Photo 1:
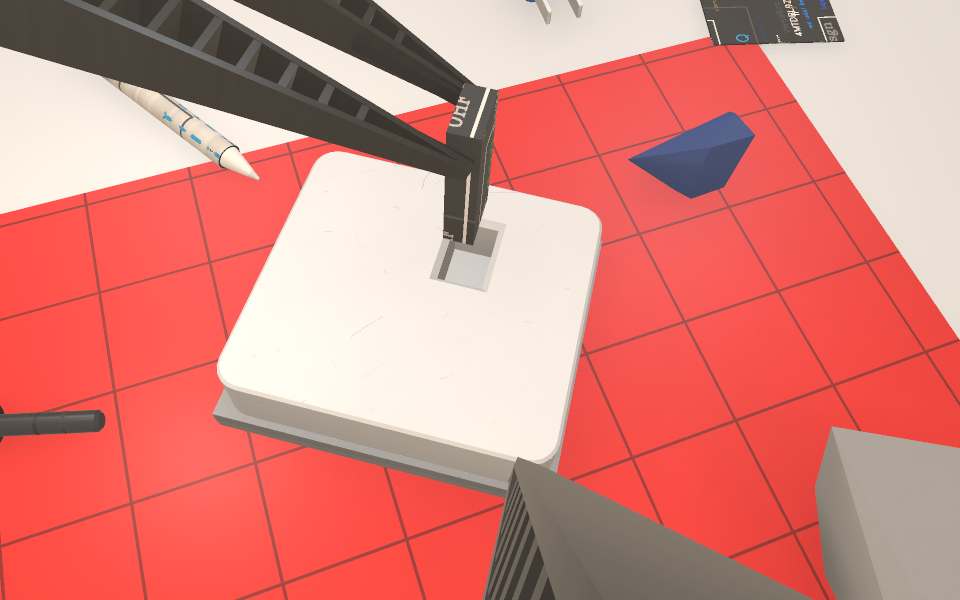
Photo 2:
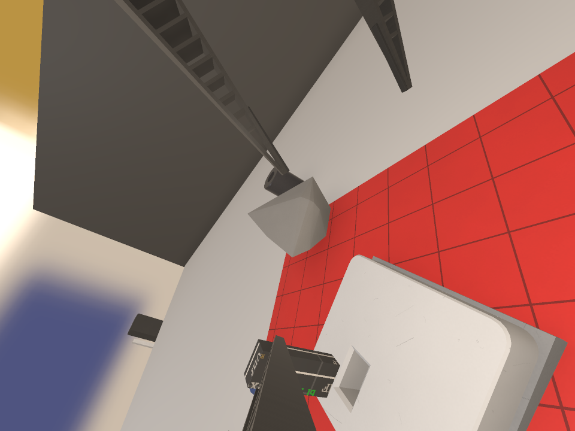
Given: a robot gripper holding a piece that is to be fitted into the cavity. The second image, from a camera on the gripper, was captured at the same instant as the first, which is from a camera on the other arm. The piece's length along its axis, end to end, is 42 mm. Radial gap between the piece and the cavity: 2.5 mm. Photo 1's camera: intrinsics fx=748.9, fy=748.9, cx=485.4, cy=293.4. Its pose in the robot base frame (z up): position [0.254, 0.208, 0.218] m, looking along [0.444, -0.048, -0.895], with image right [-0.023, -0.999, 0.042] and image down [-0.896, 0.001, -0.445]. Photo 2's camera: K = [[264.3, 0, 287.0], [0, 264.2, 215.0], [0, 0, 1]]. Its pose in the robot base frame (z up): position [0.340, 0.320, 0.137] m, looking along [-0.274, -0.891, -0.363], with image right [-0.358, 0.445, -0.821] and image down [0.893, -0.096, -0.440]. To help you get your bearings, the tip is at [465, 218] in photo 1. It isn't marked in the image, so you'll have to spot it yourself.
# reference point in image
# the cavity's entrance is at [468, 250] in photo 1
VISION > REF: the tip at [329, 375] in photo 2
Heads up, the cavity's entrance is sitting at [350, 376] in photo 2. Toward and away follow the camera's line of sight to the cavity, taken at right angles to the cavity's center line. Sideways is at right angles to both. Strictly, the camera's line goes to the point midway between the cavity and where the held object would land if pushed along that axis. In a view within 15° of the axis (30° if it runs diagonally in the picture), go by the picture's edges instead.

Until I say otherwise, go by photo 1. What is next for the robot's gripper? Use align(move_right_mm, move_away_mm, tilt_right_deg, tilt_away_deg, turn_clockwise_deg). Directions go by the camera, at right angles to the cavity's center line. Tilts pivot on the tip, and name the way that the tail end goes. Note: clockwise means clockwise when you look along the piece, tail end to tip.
align(1.7, -0.4, 0, 0, 0)
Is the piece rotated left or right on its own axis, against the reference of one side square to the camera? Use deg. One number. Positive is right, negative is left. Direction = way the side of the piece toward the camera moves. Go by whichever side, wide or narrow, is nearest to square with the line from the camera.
-11.2
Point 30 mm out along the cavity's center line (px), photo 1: [474, 186]
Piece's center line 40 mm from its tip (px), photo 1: [472, 116]
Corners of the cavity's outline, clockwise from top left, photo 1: [456, 217], [499, 227], [482, 285], [437, 274]
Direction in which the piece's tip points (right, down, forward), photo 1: [-0.07, 0.53, 0.85]
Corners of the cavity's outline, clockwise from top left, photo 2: [351, 349], [366, 366], [350, 406], [336, 386]
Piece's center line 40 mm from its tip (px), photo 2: [257, 363]
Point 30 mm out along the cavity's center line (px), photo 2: [302, 368]
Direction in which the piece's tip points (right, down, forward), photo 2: [0.86, 0.35, 0.36]
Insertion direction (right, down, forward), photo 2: [0.86, 0.35, 0.36]
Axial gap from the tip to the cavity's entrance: 15.0 mm
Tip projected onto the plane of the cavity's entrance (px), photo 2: [352, 379]
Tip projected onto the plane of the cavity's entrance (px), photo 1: [463, 249]
